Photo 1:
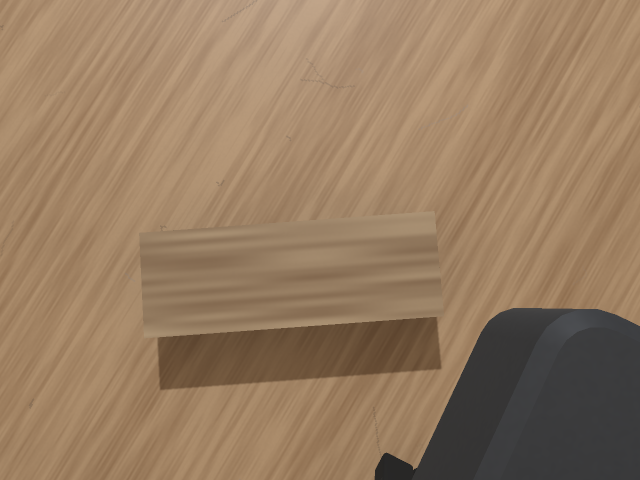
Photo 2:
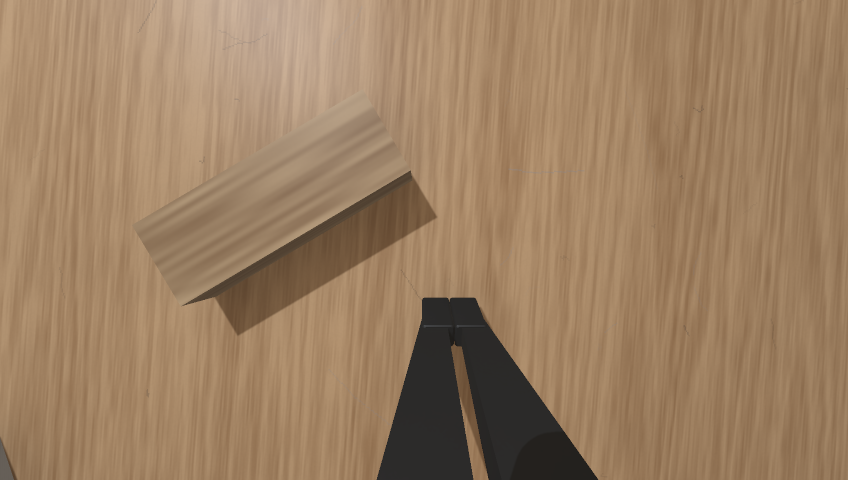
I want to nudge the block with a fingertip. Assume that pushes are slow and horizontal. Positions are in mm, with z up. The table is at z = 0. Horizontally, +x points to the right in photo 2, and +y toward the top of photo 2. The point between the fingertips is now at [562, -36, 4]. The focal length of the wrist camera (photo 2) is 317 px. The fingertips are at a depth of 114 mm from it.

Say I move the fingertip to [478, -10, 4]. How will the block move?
It slides, and turns clockwise by about 25° (seen from above).
